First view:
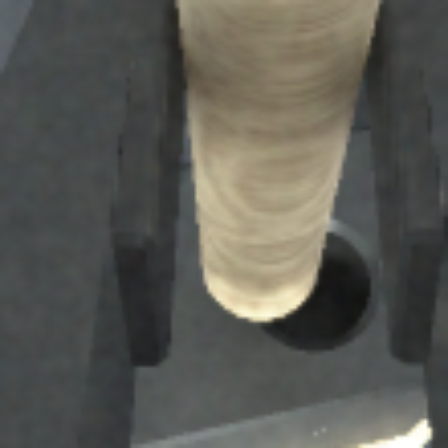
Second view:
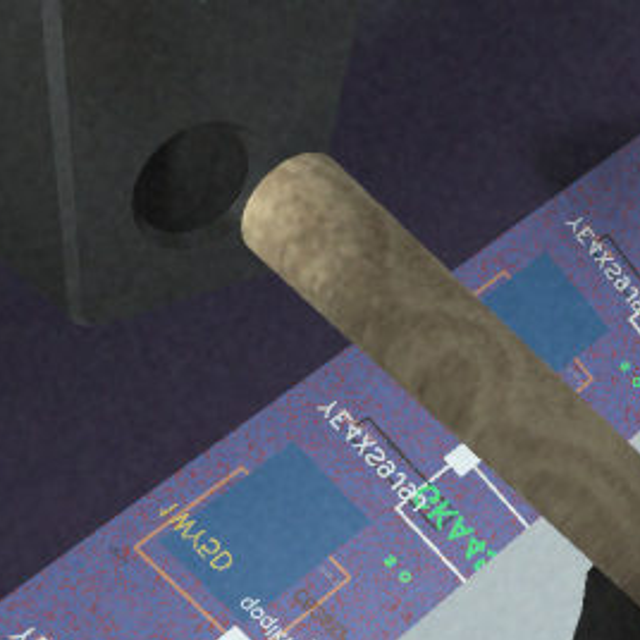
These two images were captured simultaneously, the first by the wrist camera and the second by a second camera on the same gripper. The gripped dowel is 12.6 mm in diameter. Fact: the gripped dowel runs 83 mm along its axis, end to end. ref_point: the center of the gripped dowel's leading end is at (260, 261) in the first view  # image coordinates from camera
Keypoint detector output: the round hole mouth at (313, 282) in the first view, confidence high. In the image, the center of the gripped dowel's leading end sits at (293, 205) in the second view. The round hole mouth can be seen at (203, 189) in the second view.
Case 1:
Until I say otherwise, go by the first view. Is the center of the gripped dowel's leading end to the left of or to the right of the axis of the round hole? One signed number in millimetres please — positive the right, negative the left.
-6
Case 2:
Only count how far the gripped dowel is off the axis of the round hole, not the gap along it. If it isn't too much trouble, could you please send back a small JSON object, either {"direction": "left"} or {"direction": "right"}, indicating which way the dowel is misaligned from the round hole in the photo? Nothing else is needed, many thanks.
{"direction": "left"}
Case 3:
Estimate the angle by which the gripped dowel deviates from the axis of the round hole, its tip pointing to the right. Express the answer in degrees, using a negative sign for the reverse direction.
-1.2
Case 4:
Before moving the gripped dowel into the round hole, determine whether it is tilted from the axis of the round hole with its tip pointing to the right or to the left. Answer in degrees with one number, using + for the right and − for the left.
-1.2
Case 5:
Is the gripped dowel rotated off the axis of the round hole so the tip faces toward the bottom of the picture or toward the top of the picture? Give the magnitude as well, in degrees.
down, 1.2°
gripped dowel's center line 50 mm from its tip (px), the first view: (272, 74)
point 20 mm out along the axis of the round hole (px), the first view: (321, 236)
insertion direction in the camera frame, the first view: [0.00, 0.42, 0.91]
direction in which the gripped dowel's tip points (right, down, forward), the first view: [-0.02, 0.44, 0.90]
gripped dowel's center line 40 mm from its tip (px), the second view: (578, 472)
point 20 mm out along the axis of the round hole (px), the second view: (348, 321)
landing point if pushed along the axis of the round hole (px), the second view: (219, 137)
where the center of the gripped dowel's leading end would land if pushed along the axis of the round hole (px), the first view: (260, 282)
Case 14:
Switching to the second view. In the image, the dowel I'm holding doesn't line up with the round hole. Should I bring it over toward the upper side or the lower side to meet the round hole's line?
lower
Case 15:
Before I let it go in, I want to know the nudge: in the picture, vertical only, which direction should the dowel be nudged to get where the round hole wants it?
Down
